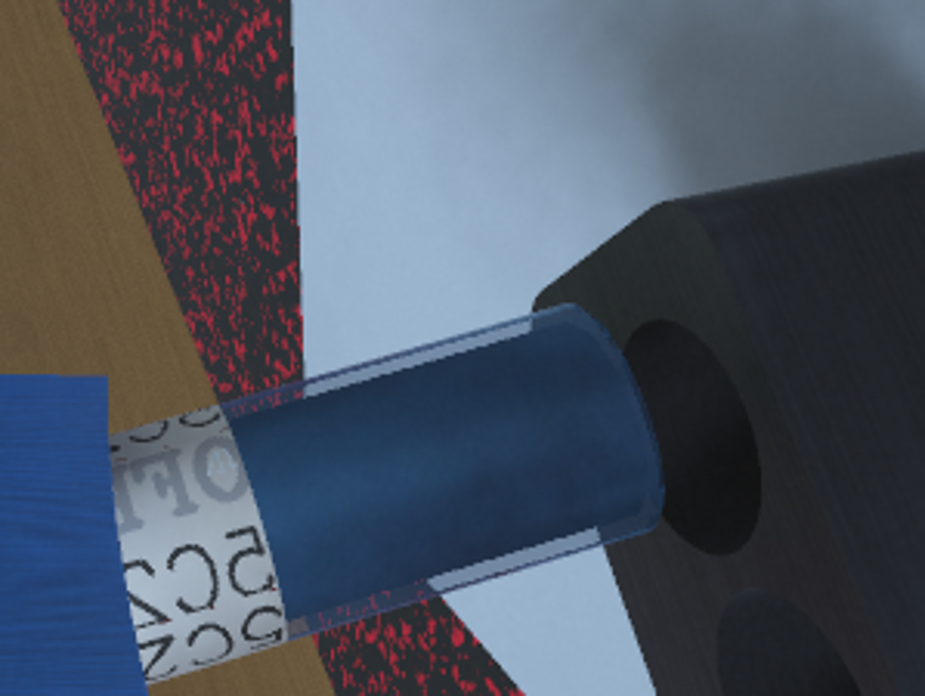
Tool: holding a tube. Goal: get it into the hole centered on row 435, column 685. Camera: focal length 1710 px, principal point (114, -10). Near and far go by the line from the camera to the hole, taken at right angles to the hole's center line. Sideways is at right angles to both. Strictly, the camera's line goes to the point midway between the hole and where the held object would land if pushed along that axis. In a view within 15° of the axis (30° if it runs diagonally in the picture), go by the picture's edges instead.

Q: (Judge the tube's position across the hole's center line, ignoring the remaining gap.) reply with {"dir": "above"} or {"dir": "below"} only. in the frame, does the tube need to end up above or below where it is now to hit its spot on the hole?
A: {"dir": "below"}
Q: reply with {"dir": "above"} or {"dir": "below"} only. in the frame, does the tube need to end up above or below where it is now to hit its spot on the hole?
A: {"dir": "below"}
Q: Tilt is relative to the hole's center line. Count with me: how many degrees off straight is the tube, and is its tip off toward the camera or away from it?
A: 12.1 degrees, toward the camera.
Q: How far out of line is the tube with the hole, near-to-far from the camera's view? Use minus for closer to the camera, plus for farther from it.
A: -9.7 mm
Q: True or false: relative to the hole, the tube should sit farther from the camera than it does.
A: True
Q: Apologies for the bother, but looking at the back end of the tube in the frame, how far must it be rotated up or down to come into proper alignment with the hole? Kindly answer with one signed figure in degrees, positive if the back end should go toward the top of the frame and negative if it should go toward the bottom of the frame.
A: +3.0°
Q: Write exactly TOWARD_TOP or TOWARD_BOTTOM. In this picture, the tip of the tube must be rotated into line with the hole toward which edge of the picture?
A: TOWARD_BOTTOM
